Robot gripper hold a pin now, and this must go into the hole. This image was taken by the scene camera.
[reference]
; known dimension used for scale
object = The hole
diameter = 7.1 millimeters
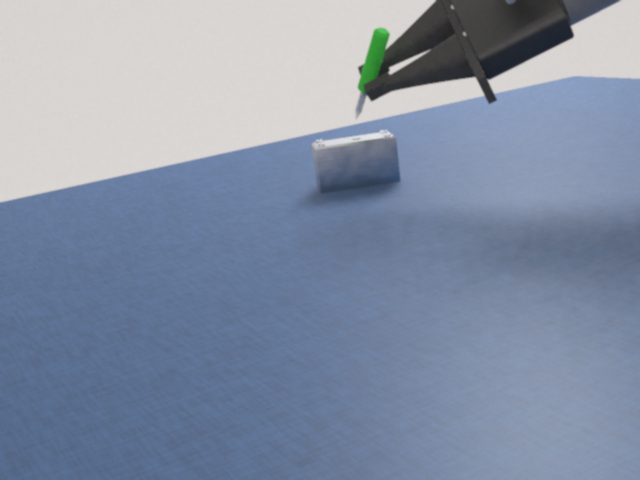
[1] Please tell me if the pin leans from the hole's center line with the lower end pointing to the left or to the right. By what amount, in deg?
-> left, 19 deg
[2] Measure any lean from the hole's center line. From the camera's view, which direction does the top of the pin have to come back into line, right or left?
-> Left
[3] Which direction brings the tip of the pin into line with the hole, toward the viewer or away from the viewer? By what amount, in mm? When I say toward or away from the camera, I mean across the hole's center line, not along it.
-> Unclear from this view: somewhere between 5 mm toward and 13 mm away. I'd look again from closer, or from another side.
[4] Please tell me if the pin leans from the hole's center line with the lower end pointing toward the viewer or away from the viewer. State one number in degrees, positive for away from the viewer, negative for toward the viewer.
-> 28
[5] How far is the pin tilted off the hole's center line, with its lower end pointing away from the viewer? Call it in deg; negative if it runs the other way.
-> 28
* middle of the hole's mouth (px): (356, 139)
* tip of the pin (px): (356, 119)
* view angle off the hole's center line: 80 deg
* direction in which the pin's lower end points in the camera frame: [-0.21, 0.70, 0.68]
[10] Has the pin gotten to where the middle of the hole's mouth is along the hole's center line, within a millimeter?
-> no
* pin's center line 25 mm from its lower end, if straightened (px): (352, 85)
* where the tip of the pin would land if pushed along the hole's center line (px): (358, 138)
